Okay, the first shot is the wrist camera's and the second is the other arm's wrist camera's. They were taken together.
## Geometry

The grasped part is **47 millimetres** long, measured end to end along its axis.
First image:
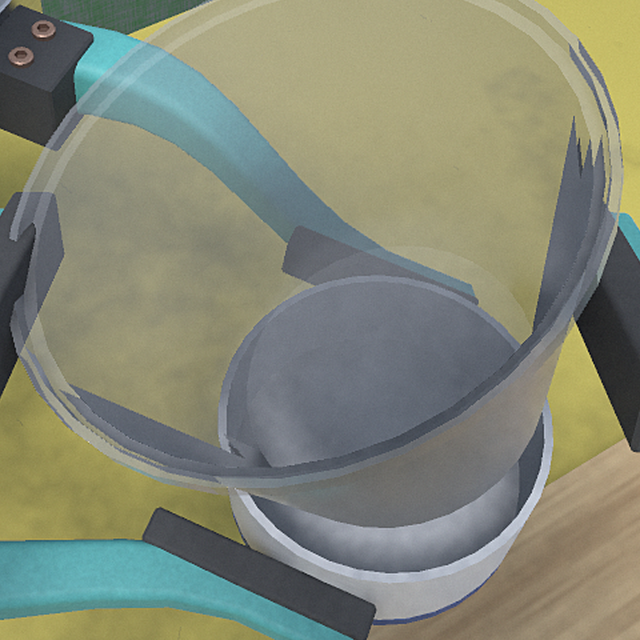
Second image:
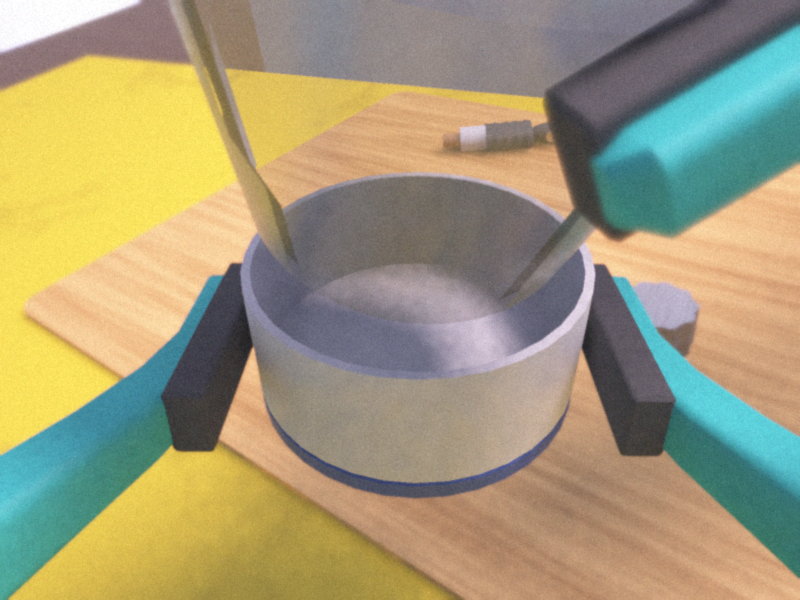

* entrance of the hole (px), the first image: (383, 412)
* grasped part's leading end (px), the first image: (387, 373)
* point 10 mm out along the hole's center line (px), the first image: (389, 382)
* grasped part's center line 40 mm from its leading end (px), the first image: (304, 215)
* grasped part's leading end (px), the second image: (413, 187)
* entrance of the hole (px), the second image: (416, 255)
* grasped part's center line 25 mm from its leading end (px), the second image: (446, 18)
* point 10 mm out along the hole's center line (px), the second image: (416, 195)
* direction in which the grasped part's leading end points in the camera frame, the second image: [-0.12, 0.58, 0.81]
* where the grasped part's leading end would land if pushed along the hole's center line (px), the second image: (413, 257)
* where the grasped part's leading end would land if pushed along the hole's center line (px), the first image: (381, 409)
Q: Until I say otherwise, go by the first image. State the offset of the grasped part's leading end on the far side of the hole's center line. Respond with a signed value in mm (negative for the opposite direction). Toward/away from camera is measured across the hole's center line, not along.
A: 1
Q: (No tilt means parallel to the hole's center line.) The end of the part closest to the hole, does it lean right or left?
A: It leans right.
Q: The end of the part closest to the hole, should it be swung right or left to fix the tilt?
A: It should be swung left.
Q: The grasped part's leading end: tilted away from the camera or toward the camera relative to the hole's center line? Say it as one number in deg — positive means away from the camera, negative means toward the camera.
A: 6
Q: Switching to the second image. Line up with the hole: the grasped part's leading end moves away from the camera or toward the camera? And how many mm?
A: away, 1 mm
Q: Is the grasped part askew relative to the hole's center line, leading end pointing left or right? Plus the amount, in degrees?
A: left, 8°
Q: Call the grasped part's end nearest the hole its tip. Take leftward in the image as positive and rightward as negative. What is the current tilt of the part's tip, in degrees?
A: 8°
